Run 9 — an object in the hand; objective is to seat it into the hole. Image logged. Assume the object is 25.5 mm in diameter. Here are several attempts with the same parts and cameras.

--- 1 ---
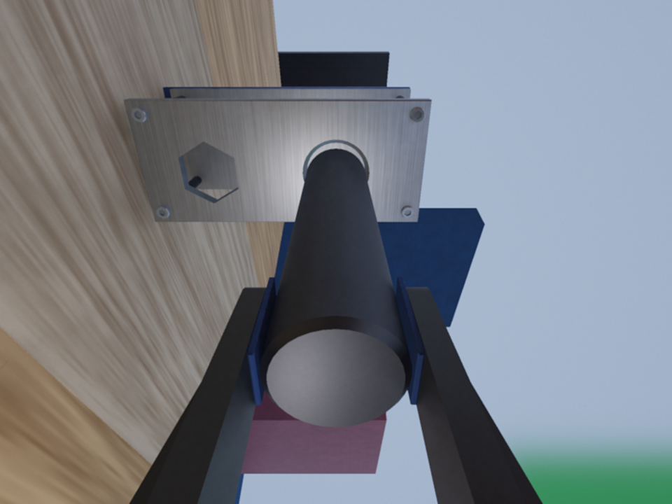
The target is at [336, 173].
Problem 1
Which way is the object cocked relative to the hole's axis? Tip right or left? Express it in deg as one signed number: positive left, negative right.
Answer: 0
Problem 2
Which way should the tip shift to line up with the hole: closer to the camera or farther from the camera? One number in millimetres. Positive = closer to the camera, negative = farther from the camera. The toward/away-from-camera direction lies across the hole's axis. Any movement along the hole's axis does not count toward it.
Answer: 0.0
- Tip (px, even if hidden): [336, 177]
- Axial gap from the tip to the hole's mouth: 5.7 mm

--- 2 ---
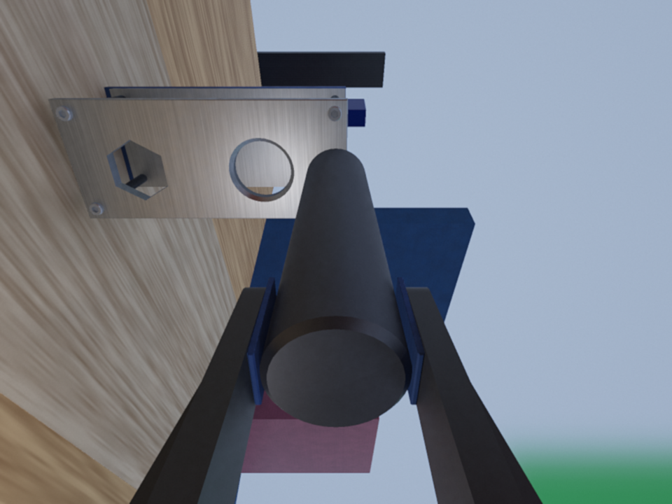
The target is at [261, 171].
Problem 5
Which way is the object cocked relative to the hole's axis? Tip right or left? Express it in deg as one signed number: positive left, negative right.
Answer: 0
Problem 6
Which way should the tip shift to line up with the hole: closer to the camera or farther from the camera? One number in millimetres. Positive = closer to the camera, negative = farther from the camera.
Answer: -11.5
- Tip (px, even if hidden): [336, 177]
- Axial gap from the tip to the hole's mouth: 10.3 mm

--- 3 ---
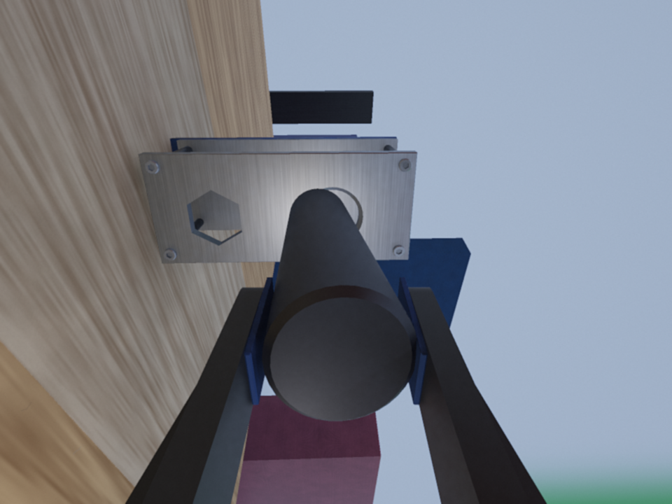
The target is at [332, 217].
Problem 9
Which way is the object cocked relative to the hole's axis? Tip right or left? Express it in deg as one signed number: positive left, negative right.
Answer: 3
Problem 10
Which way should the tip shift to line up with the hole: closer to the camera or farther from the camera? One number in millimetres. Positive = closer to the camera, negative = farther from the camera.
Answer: -4.6
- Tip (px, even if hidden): [318, 216]
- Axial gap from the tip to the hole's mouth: 12.1 mm

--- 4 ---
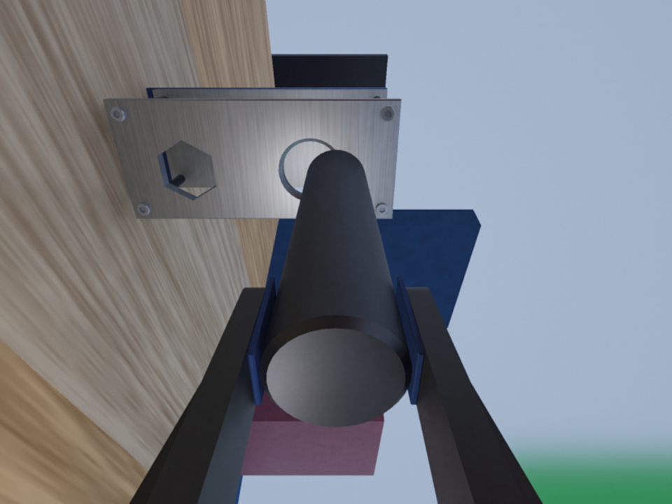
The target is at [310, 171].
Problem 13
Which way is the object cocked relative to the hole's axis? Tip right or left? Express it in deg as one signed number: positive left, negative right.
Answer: 0
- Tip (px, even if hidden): [336, 178]
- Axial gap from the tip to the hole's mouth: 10.6 mm

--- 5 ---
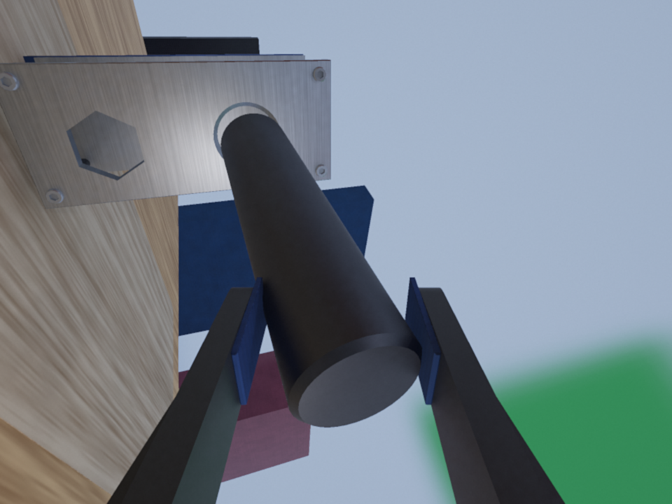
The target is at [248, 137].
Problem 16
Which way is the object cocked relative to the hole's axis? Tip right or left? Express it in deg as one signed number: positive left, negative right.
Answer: 2
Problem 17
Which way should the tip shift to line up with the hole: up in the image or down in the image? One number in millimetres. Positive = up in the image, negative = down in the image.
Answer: -2.0
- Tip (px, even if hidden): [253, 145]
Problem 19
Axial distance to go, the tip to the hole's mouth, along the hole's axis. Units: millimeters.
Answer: Hard to tell from nearly end-on: about 14 to 32 mm. A look from the side would help.

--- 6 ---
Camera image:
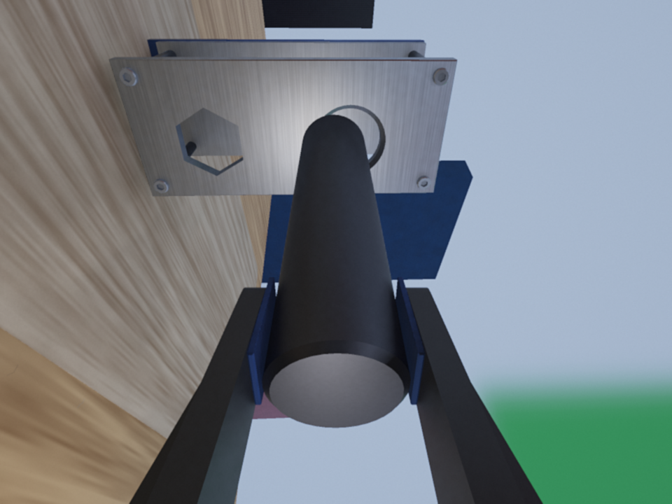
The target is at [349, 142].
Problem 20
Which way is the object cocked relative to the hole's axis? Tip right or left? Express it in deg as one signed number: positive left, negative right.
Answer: -2
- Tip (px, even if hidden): [333, 145]
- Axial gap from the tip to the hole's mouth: 0.7 mm

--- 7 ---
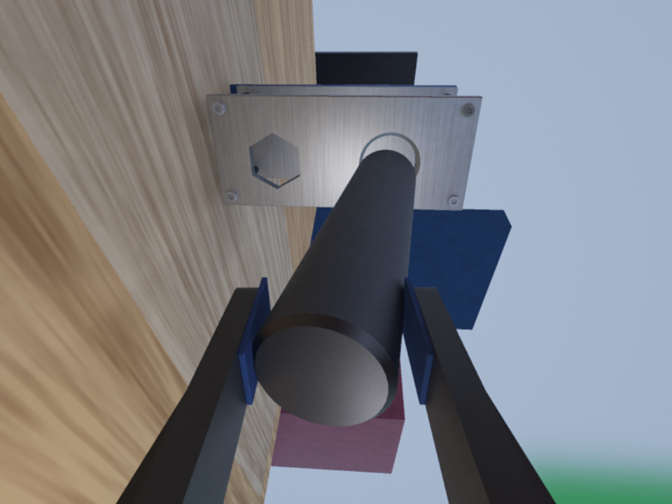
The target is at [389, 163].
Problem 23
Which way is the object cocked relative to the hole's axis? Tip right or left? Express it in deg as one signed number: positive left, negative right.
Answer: -8
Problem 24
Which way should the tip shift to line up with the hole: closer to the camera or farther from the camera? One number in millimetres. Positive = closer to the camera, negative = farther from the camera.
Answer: -1.3
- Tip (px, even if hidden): [385, 179]
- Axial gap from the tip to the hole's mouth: 25.4 mm

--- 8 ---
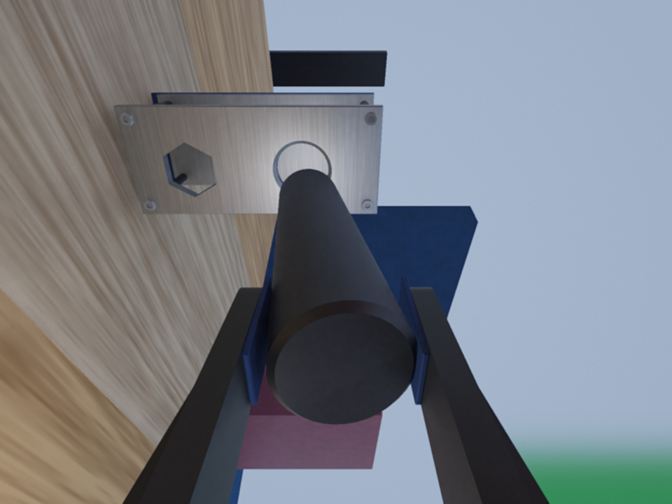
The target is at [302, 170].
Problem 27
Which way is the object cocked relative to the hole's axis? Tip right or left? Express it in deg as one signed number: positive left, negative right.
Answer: 5
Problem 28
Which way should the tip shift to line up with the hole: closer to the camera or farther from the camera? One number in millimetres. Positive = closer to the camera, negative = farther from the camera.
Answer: 2.2
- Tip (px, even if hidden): [308, 197]
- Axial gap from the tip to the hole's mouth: 28.1 mm
